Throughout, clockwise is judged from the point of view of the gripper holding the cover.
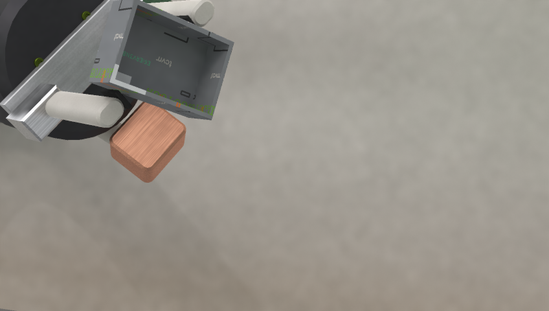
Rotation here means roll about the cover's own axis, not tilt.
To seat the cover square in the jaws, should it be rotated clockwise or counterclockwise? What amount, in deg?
counterclockwise, 27 degrees

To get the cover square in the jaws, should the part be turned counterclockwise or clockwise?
counterclockwise
